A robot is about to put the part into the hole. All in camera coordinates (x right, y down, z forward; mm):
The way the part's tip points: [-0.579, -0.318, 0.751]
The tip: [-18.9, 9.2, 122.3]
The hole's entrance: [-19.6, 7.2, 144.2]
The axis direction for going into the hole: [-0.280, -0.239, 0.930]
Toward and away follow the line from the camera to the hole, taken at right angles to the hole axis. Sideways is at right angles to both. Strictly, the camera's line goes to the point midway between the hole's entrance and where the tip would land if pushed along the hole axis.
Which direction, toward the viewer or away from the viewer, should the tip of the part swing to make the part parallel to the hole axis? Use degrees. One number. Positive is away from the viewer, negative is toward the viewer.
+14

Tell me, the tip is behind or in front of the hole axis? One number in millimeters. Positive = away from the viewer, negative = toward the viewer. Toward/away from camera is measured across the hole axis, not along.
-5.4

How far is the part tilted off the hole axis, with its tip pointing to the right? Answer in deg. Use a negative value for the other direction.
-15

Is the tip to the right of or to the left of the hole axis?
left
